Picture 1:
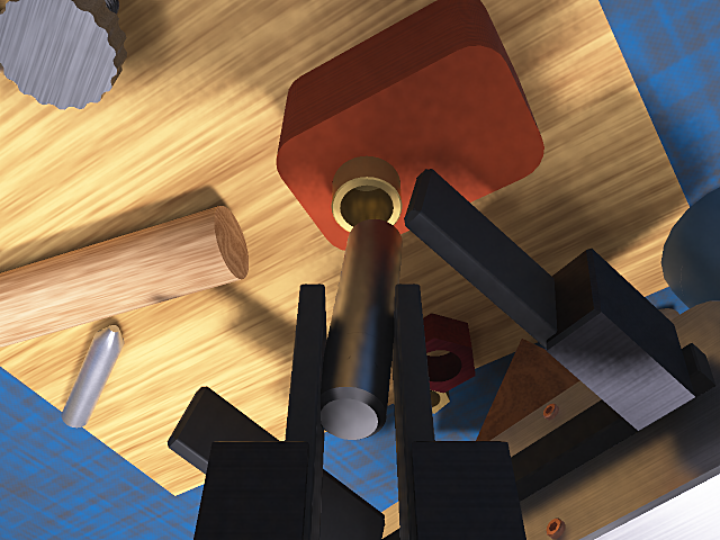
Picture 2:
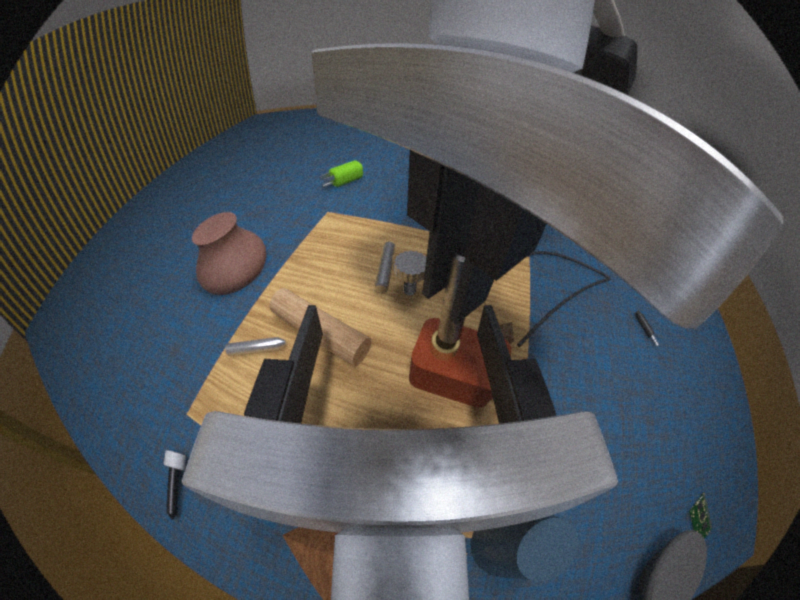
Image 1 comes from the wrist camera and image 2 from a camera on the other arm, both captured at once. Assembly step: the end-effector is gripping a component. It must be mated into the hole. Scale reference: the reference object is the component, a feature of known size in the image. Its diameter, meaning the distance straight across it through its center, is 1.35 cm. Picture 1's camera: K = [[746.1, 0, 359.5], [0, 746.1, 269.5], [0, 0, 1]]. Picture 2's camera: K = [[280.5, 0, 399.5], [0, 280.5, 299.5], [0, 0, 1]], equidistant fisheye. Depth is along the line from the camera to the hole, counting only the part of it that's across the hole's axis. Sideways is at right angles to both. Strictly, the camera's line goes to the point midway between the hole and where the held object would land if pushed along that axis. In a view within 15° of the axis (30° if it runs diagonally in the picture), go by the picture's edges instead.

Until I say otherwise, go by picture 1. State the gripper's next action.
Swing the component's tail end 6° to the right and 4° away from the viewer, pivoting on its tip. Shift the component 2.1 mm to the left and 2.2 mm toward the viewer. Then guide it straight in.

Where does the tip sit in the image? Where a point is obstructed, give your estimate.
(375, 239)

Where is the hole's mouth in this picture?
(366, 208)

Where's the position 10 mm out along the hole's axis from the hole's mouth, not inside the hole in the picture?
(367, 230)

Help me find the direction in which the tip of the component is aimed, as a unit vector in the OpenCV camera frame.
[0.10, -0.57, 0.81]

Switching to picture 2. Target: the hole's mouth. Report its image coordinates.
(446, 340)

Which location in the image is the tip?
(448, 335)

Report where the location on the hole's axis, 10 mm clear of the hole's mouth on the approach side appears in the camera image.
(448, 331)

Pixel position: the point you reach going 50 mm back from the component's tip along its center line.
(462, 268)

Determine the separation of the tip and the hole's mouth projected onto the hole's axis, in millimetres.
10.6 mm

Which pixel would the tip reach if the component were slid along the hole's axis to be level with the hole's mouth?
(446, 344)

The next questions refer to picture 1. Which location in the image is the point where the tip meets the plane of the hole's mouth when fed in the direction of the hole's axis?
(374, 215)

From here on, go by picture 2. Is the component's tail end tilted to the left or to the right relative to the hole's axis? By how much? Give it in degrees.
left, 3°

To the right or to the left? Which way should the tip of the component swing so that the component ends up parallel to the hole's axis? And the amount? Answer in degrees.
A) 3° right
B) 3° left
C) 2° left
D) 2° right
B

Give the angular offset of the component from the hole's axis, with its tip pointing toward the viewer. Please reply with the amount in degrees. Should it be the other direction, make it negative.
6

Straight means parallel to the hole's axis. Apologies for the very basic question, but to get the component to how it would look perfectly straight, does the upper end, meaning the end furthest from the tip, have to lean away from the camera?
No
